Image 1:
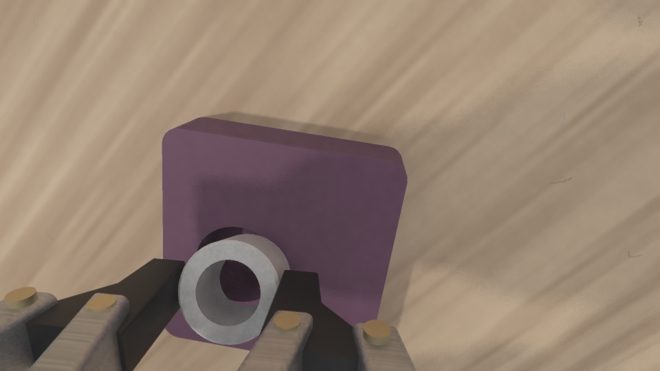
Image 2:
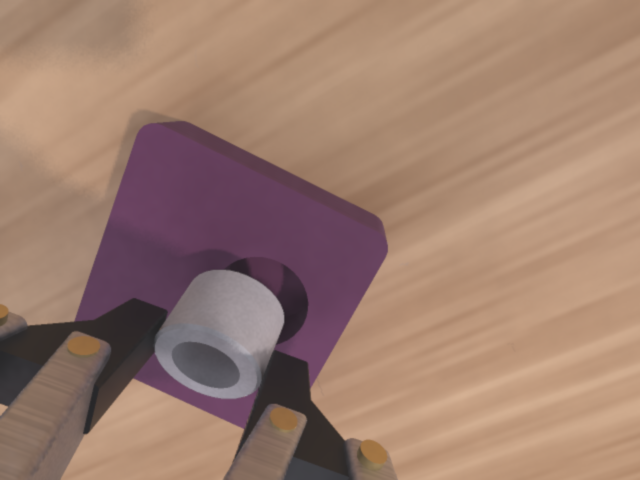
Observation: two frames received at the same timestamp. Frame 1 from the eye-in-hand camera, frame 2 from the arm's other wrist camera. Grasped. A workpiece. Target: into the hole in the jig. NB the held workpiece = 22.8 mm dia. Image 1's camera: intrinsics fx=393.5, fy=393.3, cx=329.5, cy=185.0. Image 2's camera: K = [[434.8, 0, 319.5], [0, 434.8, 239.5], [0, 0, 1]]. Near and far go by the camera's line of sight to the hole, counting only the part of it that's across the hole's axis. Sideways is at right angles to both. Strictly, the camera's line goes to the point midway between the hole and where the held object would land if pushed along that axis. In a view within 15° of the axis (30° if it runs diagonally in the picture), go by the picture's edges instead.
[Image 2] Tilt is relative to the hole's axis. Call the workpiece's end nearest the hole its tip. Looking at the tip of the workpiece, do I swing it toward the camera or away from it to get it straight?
Away

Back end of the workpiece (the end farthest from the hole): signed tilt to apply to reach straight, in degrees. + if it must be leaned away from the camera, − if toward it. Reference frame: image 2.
-22°
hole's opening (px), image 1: (237, 265)
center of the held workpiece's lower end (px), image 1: (247, 278)
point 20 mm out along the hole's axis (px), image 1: (209, 312)
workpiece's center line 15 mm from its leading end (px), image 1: (229, 291)
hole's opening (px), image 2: (259, 303)
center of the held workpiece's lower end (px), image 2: (235, 308)
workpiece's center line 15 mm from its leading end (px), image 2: (207, 362)
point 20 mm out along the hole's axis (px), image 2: (237, 347)
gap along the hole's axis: 5.8 mm
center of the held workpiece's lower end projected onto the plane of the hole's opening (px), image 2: (242, 297)
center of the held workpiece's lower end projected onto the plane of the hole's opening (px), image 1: (253, 266)
